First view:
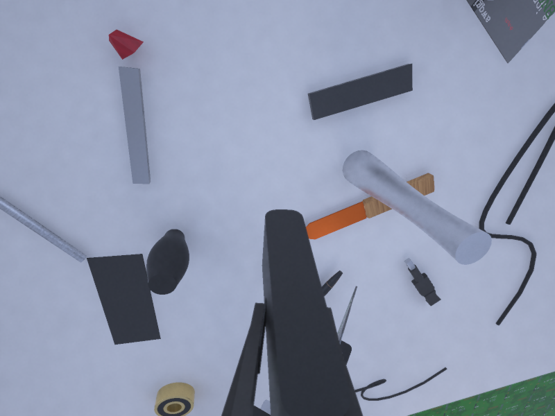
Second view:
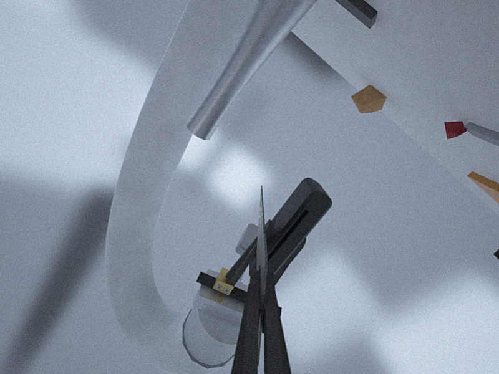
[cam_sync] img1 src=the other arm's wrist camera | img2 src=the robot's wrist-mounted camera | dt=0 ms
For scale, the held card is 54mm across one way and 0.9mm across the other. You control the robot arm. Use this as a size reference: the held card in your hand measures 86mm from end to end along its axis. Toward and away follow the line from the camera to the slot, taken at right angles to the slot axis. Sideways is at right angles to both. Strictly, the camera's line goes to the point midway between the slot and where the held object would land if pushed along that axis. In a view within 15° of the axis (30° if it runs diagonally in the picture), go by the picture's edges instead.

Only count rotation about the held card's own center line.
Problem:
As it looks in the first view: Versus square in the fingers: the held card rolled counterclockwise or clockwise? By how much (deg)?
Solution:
0°
